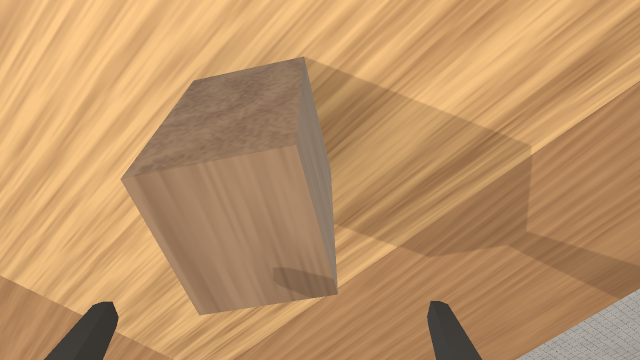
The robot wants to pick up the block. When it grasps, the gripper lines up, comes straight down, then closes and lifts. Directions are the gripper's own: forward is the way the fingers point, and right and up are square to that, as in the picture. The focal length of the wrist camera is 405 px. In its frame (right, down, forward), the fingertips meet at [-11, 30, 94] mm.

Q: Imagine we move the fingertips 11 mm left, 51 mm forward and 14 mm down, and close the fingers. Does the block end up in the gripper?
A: Yes.
